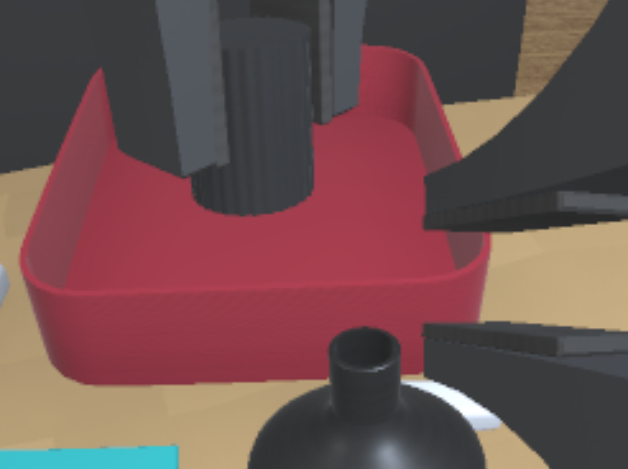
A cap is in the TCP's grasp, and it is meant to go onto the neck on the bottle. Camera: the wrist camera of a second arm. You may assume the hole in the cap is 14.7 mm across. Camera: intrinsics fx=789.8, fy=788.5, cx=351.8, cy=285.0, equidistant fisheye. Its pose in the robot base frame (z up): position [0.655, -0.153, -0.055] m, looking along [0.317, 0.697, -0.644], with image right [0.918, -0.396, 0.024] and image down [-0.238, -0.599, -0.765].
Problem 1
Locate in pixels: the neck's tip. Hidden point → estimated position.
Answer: [364, 347]
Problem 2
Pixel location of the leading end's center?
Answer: [253, 188]
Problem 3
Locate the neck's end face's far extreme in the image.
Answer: [361, 326]
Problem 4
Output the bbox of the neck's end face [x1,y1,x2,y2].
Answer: [328, 325, 400, 370]
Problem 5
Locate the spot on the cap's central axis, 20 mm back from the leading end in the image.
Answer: [244, 59]
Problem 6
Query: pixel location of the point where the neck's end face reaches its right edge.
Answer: [400, 345]
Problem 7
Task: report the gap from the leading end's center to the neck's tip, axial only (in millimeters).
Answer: 37 mm
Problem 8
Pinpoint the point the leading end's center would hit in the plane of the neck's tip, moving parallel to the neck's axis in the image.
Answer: [272, 376]
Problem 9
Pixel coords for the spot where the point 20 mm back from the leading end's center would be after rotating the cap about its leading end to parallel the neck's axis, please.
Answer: [241, 60]
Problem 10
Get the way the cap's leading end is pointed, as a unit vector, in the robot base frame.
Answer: [-0.02, -0.13, -0.99]
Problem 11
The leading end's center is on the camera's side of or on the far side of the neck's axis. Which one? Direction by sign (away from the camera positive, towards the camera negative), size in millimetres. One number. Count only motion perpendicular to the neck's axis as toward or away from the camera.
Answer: -7
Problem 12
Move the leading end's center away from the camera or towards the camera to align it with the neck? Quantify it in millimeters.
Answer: Away, 7 mm
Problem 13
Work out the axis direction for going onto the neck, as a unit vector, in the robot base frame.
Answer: [0.00, -0.12, -0.99]
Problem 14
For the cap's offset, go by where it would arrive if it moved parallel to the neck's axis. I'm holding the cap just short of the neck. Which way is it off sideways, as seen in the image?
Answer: Left.
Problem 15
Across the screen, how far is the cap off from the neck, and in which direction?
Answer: 17 mm to the left
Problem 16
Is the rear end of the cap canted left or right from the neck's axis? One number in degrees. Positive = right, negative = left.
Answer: 1
